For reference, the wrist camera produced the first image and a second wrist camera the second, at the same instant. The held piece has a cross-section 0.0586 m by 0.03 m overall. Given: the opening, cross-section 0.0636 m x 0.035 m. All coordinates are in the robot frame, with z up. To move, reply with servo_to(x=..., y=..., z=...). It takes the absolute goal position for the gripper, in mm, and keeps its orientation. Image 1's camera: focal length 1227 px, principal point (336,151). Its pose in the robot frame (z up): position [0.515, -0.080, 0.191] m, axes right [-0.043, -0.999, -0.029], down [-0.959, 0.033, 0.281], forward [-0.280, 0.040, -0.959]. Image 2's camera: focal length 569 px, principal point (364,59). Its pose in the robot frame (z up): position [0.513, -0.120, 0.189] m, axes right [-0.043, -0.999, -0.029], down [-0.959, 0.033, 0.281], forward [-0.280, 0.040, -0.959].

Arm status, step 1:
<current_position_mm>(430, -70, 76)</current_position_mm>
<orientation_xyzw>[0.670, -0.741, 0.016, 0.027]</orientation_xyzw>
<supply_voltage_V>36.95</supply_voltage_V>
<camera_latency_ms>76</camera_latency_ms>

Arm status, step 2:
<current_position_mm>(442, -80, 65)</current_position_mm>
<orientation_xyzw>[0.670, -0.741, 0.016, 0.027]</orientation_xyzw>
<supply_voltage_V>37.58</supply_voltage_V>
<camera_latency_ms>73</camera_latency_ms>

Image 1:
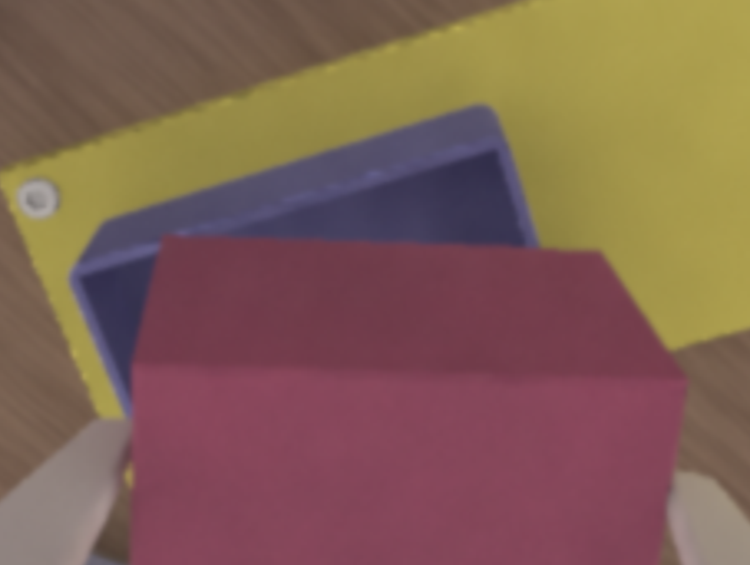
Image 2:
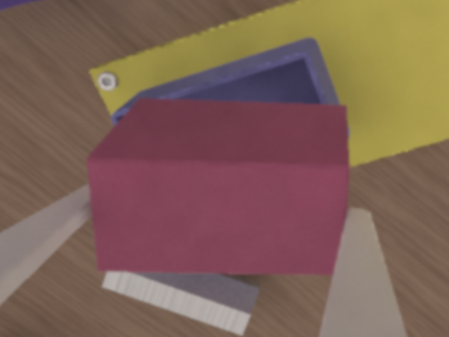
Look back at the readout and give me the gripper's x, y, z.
(442, -80, 65)

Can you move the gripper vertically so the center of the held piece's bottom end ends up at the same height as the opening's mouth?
servo_to(x=442, y=-80, z=53)

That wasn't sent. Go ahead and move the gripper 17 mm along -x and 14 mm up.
servo_to(x=425, y=-80, z=79)

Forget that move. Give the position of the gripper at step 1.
(430, -70, 76)
